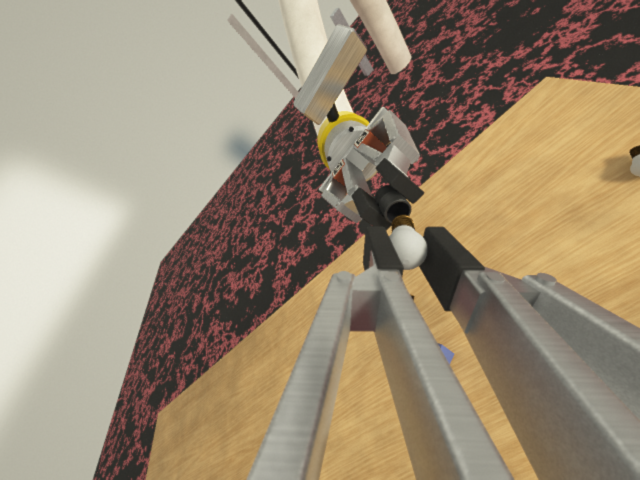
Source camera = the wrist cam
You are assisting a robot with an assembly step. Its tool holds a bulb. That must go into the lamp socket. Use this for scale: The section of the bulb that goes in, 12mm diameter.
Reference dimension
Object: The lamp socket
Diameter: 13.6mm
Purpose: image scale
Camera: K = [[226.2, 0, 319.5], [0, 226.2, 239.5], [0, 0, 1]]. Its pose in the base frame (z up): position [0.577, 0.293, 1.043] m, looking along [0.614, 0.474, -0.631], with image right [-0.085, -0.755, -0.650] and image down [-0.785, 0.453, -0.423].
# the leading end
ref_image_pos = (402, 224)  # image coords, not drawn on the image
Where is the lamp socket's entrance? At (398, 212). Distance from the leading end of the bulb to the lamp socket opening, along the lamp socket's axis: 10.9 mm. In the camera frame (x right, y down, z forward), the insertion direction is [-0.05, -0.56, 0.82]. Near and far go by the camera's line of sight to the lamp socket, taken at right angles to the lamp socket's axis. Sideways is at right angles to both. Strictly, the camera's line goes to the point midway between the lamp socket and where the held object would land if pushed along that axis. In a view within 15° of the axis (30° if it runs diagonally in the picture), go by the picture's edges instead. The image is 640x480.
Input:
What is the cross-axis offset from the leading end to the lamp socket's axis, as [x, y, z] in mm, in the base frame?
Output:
[0.5, -1.8, 0.6]
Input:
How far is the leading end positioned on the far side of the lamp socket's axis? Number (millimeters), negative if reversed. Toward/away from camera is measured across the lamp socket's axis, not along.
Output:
0.7
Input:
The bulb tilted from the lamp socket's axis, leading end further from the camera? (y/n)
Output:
Yes
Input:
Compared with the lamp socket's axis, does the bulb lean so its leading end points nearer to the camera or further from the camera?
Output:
Further
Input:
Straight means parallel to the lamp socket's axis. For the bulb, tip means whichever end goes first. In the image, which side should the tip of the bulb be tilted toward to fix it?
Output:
Left
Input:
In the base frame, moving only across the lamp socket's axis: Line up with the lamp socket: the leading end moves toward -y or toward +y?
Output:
-y
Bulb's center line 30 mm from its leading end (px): (405, 256)
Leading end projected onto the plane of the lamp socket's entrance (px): (396, 214)
